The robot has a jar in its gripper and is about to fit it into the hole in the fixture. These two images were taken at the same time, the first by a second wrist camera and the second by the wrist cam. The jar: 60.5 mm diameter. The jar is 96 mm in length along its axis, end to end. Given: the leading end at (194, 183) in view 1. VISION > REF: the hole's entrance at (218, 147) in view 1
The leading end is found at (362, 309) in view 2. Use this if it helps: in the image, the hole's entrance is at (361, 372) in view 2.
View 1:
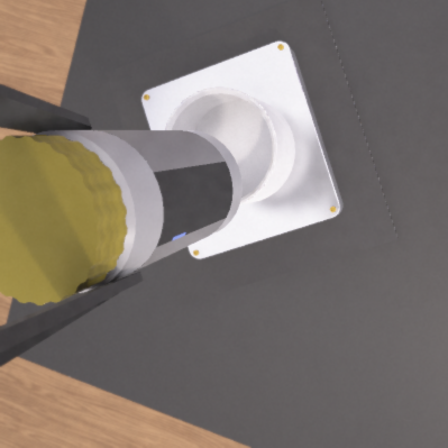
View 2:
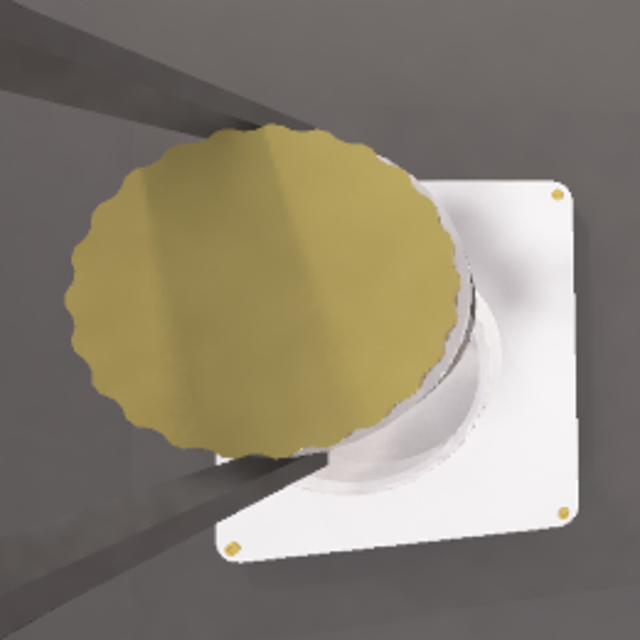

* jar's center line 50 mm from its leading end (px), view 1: (128, 198)
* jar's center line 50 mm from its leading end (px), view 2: (328, 301)
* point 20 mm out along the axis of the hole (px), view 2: (343, 379)
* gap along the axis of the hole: 29 mm
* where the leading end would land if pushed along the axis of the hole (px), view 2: (385, 306)
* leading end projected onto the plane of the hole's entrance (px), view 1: (217, 182)
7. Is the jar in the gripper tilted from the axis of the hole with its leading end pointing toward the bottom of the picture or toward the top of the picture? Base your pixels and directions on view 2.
down
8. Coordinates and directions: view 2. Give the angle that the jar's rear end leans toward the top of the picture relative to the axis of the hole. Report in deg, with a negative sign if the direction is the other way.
4
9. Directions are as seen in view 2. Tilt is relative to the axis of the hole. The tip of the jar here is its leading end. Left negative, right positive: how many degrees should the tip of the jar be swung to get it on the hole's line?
5°
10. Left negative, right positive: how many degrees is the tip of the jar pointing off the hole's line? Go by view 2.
-5°
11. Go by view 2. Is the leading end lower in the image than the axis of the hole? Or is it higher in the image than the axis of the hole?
higher
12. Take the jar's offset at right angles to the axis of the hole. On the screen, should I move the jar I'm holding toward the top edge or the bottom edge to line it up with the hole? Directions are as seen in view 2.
bottom
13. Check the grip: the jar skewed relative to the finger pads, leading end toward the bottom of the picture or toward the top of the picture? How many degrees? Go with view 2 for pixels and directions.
down, 4°
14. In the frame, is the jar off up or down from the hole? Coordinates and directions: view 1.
down
